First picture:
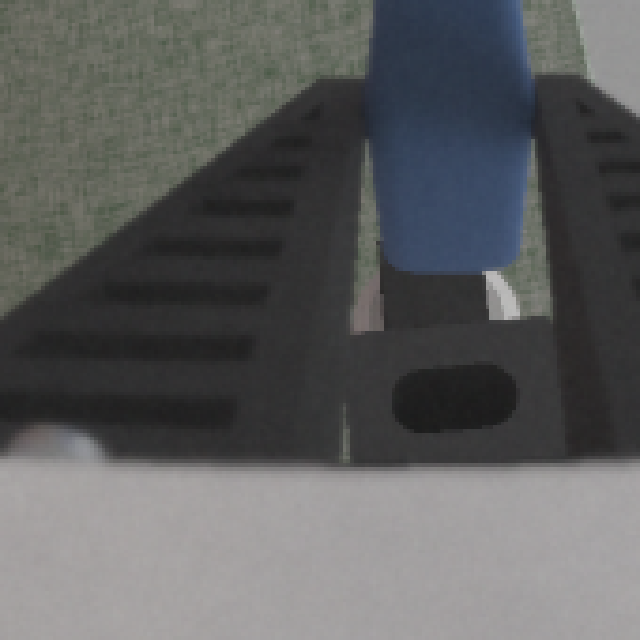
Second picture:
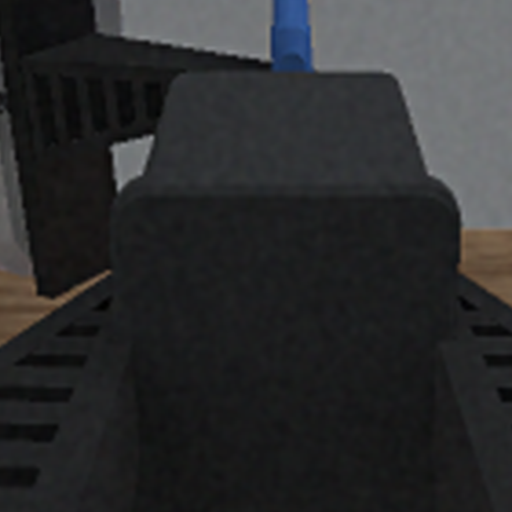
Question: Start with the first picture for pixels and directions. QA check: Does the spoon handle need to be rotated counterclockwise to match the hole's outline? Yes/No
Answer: Yes
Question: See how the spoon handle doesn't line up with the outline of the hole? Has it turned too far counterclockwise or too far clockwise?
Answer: clockwise
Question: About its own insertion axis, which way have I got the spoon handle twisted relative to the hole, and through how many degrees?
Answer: Clockwise, through 5 degrees.
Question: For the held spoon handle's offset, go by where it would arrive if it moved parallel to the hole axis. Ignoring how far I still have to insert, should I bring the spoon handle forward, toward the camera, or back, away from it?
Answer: I should bring it forward.
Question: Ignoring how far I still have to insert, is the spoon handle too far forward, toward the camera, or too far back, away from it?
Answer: It's too far back.
